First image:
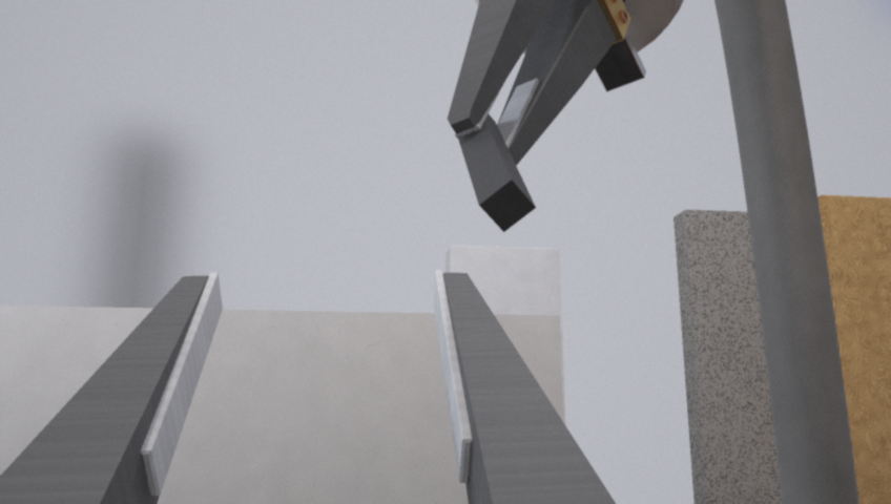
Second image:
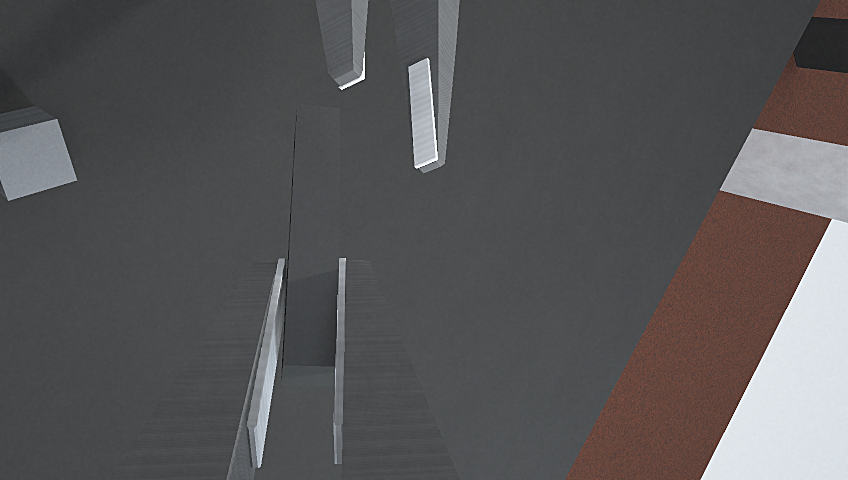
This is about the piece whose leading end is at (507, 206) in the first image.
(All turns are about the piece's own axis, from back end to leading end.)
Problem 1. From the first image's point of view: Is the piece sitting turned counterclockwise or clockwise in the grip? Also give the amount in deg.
counterclockwise, 8 deg
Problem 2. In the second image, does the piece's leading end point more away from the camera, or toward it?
away
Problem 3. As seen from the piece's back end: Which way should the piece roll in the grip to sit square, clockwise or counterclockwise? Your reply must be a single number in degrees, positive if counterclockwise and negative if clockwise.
8
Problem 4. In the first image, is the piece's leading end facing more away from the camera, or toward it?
toward
